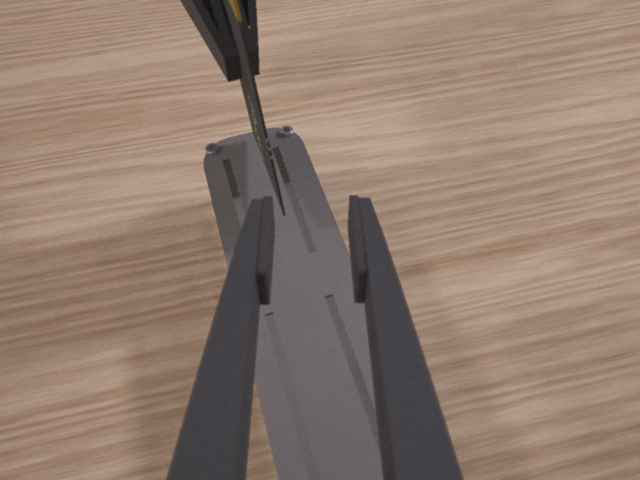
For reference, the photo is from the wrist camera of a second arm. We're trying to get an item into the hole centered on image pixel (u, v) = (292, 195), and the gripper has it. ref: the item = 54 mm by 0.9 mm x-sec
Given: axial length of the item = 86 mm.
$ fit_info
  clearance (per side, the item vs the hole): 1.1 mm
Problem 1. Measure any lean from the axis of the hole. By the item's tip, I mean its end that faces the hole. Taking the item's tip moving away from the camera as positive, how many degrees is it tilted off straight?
-9°
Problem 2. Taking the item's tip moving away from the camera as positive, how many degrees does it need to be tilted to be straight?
9°
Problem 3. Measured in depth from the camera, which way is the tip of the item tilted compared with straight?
Toward the camera
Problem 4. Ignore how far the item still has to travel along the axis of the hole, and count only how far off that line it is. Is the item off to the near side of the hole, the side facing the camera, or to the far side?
far
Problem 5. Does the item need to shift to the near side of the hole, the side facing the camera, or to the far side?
near
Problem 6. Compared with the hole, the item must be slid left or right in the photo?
Right
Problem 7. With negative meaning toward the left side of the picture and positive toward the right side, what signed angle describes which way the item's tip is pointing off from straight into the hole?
+3°
